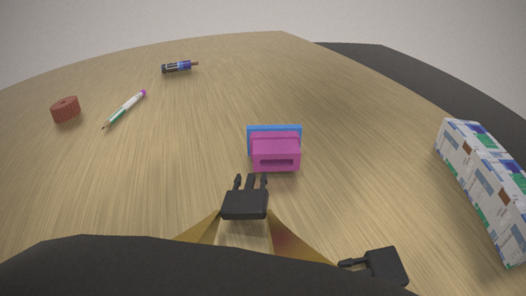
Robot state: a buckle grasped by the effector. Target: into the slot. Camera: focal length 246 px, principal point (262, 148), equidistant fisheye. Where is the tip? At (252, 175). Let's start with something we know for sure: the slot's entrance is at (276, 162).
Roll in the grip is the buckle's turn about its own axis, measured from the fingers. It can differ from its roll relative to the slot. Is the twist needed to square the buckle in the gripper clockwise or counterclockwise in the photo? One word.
clockwise

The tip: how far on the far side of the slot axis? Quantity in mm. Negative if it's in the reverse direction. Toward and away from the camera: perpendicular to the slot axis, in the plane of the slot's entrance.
-2.0

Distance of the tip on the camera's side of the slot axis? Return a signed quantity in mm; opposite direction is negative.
2.0

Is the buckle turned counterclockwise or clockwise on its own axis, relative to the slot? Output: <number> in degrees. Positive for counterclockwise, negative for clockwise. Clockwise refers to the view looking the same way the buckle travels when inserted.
12

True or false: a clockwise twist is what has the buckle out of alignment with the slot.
False

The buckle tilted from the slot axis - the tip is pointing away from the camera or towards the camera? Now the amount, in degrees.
1° away

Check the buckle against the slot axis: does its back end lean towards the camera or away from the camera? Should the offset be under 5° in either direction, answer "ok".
ok

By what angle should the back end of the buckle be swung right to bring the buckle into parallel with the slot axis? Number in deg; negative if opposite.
9

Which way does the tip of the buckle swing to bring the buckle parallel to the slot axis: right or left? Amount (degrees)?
9° left

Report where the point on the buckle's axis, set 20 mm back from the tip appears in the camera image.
(246, 197)

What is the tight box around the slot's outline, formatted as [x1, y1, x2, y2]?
[260, 159, 293, 166]

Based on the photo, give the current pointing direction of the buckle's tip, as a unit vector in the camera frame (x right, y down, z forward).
[0.13, -0.56, 0.82]

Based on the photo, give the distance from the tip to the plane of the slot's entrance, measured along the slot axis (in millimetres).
13.5

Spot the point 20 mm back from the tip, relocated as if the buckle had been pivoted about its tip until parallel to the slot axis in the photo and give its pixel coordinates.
(252, 197)

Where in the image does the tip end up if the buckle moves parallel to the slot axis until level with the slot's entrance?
(252, 162)

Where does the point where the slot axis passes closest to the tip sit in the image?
(278, 175)
